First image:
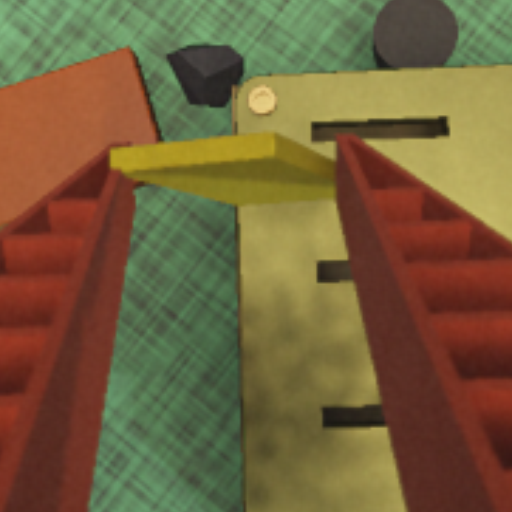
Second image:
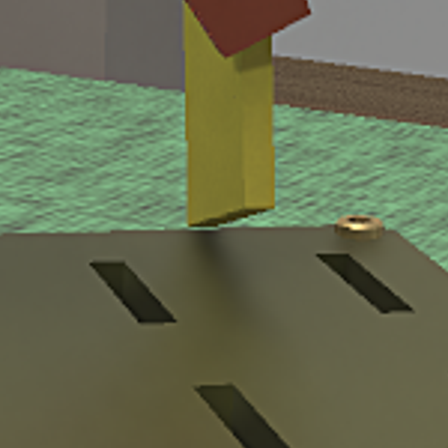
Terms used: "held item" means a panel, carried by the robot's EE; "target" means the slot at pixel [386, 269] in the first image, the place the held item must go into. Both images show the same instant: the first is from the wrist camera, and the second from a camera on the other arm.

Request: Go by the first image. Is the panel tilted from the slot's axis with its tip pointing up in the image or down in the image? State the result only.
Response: down

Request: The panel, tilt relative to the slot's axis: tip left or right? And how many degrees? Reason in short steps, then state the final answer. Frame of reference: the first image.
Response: Tip at (302, 191)
30 mm back along its center line: (239, 170)
If it were straight, that would be at (300, 173)
The difference has a component of 61.6 px left
At about 6.35 px/mm, that's 61.6 / 6.35 = 9.7 mm
Its tail end leans asin(9.7 / 30) = 19° that way, so its tip points right
Answer: right, 19°

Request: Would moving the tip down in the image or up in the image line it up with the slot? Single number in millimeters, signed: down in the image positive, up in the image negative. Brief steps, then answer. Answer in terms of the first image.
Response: Tip at (302, 191), slot at (386, 269)
Gap along the axis ≈ 4.3 mm
Pushed straight in, it lands at (302, 194)
Its miss has a component of 76.2 px up in the image
Scale that way ≈ 5.27 px/mm
Offset = 76.2 / 5.27 = 14.5 mm
Answer: +14.5

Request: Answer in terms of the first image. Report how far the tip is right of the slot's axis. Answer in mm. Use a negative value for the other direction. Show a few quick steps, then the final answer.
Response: Tip at (302, 191), slot at (386, 269)
Gap along the axis ≈ 4.3 mm
Pushed straight in, it lands at (302, 194)
Its miss has a component of 83.0 px left
Scale that way ≈ 5.29 px/mm
Offset = 83.0 / 5.29 = 15.7 mm
Answer: -15.7

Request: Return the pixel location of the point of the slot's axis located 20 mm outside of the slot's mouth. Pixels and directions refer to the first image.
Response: (395, 268)

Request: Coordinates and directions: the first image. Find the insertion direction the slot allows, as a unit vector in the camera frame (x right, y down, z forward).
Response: [0.08, 0.13, 0.99]

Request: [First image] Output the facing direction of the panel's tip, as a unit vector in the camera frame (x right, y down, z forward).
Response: [0.40, 0.15, 0.90]

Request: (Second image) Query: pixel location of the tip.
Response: (229, 218)

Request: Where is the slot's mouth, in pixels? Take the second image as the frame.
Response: (131, 291)

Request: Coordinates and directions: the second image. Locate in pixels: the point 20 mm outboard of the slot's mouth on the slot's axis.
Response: (135, 118)

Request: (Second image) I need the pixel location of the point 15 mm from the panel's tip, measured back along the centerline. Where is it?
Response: (227, 95)

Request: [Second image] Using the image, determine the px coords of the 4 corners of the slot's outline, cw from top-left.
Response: (87, 262), (123, 261), (178, 322), (140, 324)

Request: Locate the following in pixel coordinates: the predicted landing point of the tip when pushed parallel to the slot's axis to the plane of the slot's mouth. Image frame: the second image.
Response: (228, 252)

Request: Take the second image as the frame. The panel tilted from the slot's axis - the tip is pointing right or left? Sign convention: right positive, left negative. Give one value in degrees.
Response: +2
